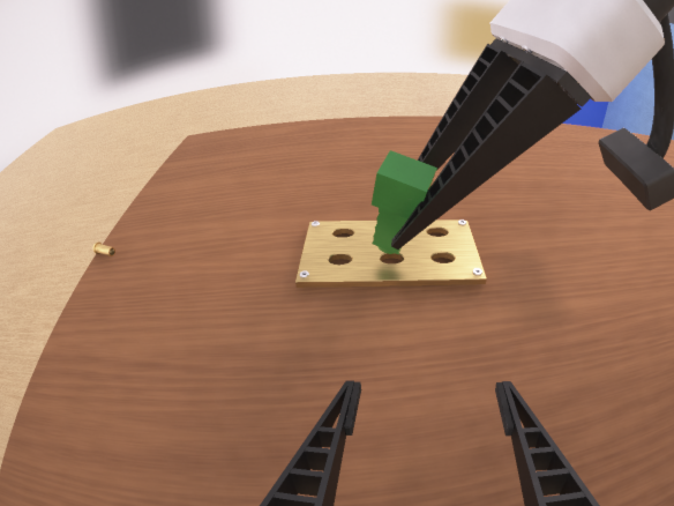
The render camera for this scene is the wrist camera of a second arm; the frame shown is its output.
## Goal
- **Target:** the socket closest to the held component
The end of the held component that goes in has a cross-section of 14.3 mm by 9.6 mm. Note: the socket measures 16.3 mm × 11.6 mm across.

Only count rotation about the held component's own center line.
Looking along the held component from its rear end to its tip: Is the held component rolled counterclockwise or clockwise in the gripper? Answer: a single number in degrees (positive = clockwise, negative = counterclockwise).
19
